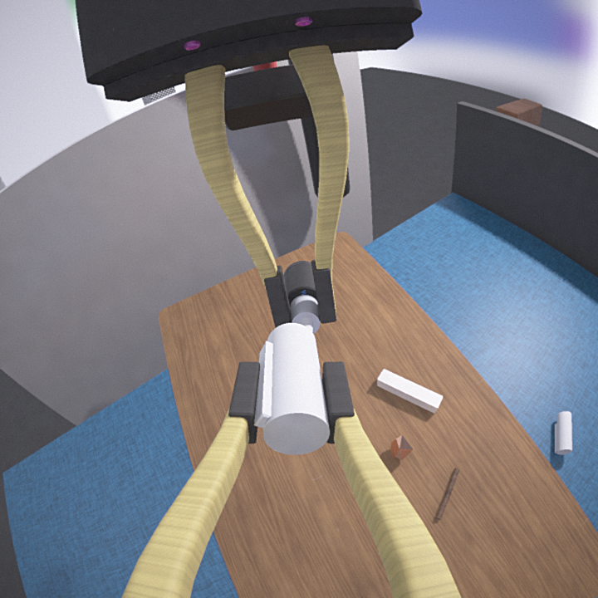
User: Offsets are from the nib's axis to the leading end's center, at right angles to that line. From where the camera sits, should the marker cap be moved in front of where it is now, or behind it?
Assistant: behind

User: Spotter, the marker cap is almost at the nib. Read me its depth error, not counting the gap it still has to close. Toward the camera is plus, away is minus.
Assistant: +1.7 mm

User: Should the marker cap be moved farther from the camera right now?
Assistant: Yes

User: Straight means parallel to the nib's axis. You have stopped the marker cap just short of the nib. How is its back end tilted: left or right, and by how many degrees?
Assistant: Right, 2°

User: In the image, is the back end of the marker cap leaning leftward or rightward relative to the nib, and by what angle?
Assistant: Rightward, 2°

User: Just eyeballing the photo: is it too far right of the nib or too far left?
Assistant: It's too far left.
